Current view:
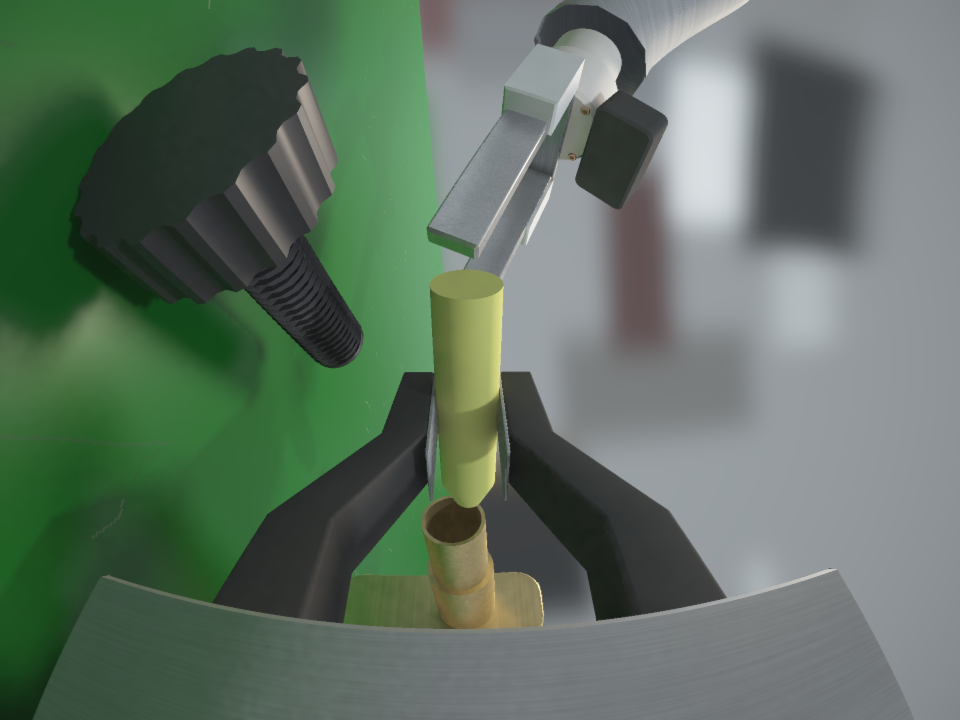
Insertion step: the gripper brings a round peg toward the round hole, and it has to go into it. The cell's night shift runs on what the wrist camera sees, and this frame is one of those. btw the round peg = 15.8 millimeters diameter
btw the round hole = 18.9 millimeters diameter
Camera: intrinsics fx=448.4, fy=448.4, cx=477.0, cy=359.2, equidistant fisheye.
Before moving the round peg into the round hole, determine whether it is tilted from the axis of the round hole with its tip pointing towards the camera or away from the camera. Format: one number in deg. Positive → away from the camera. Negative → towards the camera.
1
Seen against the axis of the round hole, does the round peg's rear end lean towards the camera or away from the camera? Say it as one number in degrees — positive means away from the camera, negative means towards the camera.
-1
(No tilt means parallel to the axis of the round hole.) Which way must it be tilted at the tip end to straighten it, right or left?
right
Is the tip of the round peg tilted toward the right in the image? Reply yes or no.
no
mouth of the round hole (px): [452, 519]
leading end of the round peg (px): [468, 497]
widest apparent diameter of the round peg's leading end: 27 px
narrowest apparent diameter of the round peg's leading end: 21 px
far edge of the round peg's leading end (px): [466, 487]
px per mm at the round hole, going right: 3.0
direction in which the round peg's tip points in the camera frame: [-0.01, 0.83, 0.56]
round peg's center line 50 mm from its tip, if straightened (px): [455, 362]
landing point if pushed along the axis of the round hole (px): [470, 518]
